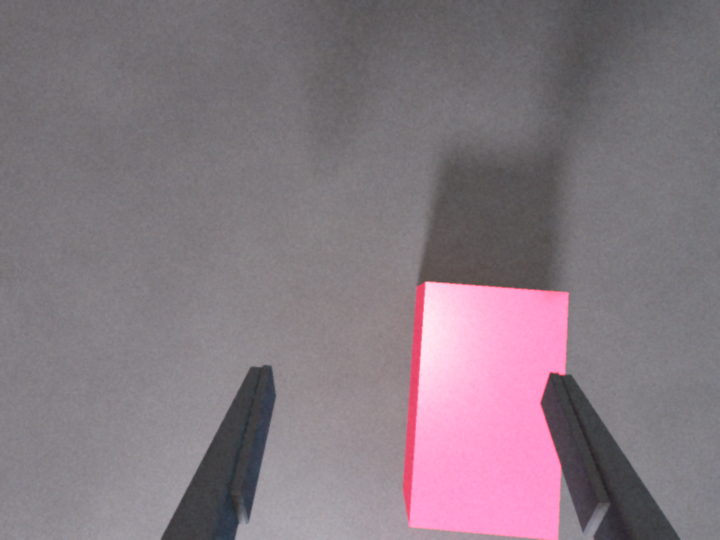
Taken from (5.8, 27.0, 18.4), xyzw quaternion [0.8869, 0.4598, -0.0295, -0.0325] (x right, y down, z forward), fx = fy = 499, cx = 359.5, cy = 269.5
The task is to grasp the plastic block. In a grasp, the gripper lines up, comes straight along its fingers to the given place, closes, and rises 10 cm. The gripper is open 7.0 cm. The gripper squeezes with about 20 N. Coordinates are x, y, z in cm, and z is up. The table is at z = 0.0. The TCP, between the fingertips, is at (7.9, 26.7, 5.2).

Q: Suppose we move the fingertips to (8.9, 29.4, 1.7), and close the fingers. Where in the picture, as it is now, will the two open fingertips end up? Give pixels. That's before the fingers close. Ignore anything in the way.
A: (378, 345) and (592, 350)

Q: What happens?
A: It's held firmly, and lifts cleanly.
